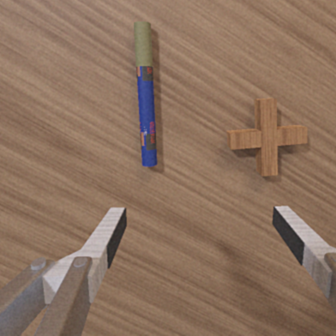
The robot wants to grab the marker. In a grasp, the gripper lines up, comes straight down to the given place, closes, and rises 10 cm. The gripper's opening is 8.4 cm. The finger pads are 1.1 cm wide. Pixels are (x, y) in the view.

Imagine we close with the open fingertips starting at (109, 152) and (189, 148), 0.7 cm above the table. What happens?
It's held firmly, and lifts cleanly.
